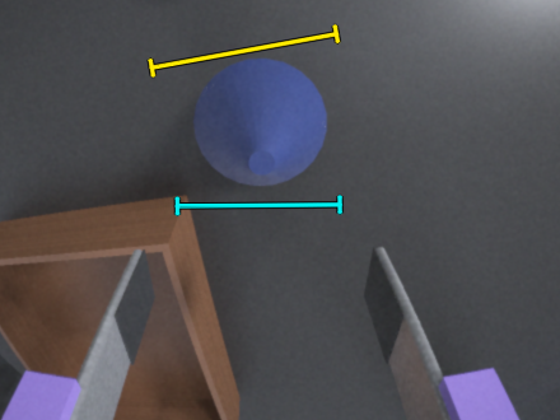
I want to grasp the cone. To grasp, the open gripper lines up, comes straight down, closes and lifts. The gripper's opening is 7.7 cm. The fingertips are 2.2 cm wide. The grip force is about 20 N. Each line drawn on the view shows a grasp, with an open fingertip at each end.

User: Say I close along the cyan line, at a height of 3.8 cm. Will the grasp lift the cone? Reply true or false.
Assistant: false
